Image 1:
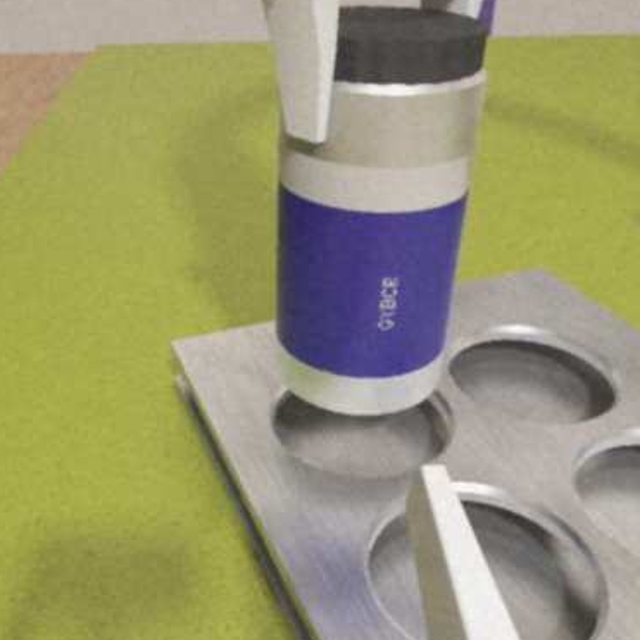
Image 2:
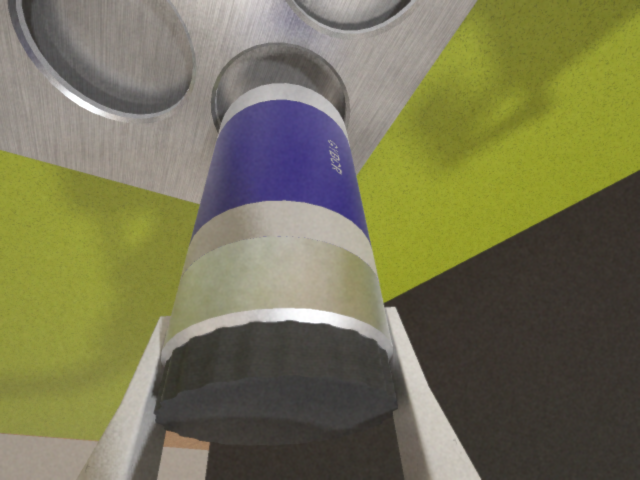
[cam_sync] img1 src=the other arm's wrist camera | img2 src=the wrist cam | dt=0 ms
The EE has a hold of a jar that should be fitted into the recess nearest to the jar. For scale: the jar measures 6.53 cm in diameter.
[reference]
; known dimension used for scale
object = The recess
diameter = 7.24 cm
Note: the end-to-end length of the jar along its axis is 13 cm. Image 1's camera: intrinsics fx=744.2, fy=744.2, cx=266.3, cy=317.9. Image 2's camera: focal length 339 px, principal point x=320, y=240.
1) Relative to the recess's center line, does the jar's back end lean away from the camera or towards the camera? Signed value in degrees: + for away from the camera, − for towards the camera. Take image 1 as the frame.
0
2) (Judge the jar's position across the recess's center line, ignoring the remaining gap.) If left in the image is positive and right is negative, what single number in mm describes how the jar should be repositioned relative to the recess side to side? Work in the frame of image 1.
-3.1 mm
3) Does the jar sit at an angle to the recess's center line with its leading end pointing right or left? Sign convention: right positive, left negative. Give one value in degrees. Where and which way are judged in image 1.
-1
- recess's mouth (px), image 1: x=361, y=413
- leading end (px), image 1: x=356, y=366
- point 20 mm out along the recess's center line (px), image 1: x=363, y=373
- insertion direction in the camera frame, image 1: [0.01, 0.86, 0.51]
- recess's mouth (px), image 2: x=282, y=117
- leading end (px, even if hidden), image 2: x=284, y=144
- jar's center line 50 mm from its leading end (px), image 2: x=283, y=211
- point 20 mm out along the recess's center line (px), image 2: x=281, y=137
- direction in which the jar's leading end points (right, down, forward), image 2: [-0.06, -0.74, 0.67]
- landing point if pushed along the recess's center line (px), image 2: x=284, y=122
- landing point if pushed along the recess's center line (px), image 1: x=353, y=411
